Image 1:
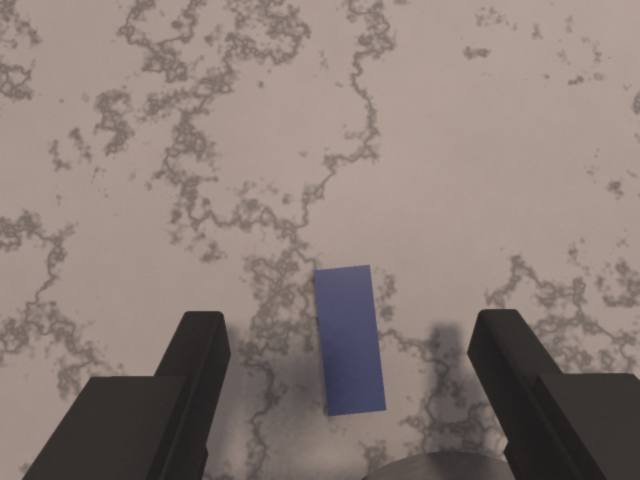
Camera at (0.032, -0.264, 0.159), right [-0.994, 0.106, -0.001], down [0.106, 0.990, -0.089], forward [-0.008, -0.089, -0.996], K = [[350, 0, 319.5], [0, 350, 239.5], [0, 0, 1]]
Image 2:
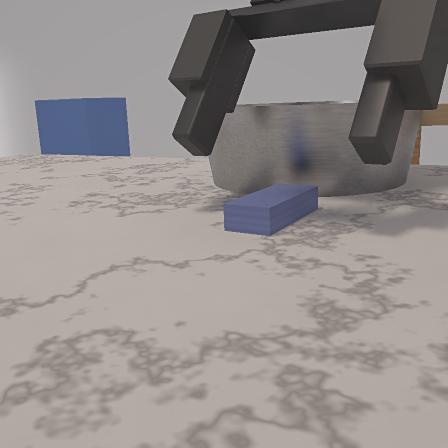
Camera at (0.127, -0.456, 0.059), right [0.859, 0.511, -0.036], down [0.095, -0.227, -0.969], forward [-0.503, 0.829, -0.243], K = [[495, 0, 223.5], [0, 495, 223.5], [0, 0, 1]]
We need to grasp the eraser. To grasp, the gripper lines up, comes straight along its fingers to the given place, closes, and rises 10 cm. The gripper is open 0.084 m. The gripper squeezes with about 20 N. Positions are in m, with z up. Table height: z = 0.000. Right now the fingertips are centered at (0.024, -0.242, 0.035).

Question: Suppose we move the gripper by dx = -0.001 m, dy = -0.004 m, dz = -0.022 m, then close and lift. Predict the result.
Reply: It's held firmly, and lifts cleanly.

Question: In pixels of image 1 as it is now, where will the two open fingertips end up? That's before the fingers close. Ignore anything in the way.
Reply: (245, 312) and (449, 311)
